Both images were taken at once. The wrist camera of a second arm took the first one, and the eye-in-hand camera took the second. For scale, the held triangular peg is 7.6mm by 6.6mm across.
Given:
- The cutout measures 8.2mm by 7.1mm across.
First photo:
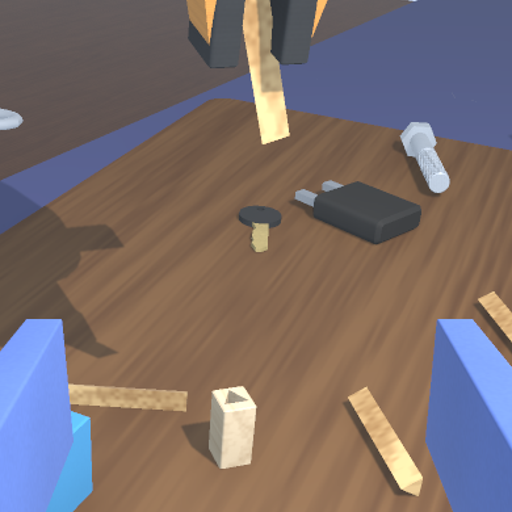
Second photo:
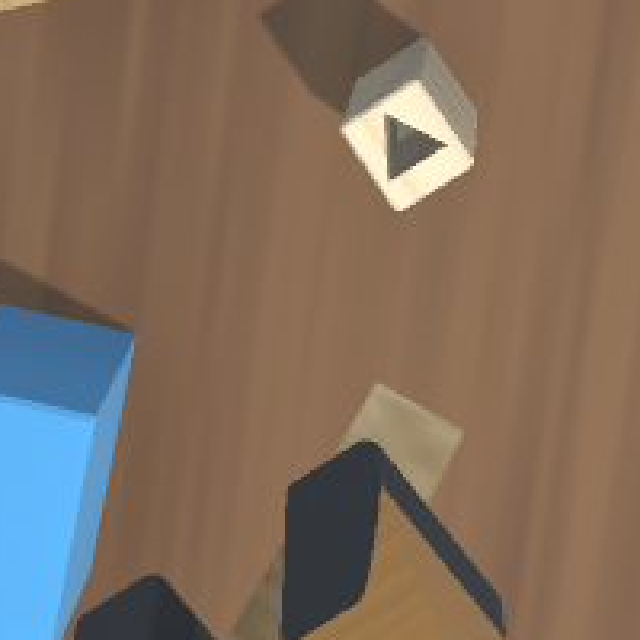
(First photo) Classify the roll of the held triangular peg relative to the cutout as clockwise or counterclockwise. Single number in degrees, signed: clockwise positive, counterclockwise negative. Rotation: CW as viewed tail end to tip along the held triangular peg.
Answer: -0.9
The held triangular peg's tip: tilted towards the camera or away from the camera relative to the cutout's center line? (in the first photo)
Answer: Away
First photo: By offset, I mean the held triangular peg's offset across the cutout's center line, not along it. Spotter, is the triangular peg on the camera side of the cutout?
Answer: Yes
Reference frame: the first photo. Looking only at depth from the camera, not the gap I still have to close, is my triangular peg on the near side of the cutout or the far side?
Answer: It's on the near side.
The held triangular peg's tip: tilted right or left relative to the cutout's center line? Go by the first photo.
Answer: Right
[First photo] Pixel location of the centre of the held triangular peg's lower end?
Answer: x=272, y=137
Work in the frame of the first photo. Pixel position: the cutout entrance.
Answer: x=234, y=398
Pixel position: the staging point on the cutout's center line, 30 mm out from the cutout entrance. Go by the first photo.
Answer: x=241, y=313
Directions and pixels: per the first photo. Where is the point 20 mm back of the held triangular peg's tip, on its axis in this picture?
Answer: x=260, y=59
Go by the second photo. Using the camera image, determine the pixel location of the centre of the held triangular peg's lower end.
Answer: x=409, y=428
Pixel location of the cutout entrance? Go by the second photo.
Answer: x=406, y=146
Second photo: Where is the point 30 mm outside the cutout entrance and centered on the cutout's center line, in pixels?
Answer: x=391, y=224
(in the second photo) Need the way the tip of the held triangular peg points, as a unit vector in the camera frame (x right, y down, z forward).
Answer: [0.29, -0.25, 0.92]
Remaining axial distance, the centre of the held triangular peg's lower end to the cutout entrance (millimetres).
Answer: 82.6 mm
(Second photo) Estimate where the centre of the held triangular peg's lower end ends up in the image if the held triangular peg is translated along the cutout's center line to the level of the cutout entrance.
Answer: x=446, y=149
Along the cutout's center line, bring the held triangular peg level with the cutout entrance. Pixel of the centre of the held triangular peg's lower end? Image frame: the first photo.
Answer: x=248, y=401
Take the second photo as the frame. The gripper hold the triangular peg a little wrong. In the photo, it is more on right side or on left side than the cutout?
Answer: Right side
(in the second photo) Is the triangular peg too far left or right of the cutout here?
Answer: right
